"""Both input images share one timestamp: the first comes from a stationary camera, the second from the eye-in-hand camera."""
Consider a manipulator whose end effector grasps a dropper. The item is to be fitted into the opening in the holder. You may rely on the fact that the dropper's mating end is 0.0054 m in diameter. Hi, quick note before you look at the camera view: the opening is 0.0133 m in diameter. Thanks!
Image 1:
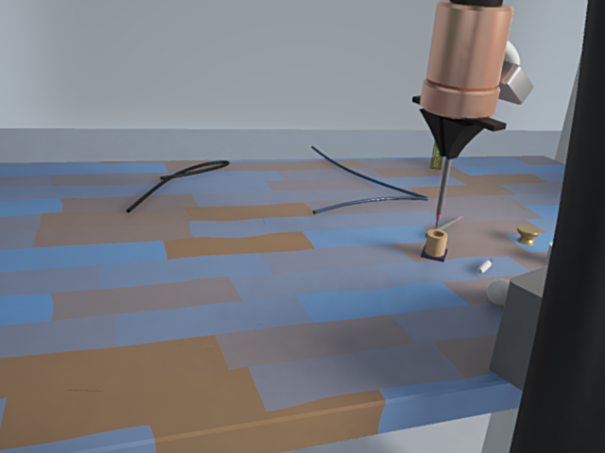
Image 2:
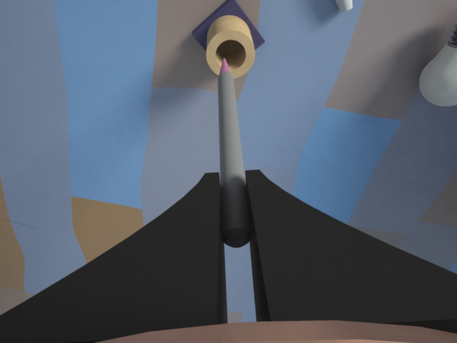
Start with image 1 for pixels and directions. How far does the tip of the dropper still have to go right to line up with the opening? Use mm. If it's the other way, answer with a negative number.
2.2
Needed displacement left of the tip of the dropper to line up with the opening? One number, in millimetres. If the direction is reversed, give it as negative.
-2.2
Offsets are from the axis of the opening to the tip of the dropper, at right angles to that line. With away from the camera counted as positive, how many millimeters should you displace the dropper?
-1.9 mm
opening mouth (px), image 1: (437, 233)
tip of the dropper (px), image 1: (436, 229)
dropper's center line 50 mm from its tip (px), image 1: (443, 186)
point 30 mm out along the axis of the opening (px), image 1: (441, 208)
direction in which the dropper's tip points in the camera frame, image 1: [-0.05, 0.89, 0.46]
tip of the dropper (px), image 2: (224, 59)
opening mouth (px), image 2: (230, 55)
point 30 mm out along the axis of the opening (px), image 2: (233, 84)
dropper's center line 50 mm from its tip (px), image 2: (228, 118)
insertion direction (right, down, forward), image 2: [-0.03, -0.63, 0.77]
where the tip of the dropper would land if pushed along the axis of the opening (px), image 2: (223, 55)
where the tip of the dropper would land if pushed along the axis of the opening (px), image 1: (435, 232)
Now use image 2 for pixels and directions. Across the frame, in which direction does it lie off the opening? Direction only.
left
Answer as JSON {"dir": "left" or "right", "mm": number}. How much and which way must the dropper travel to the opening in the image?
{"dir": "right", "mm": 3.0}
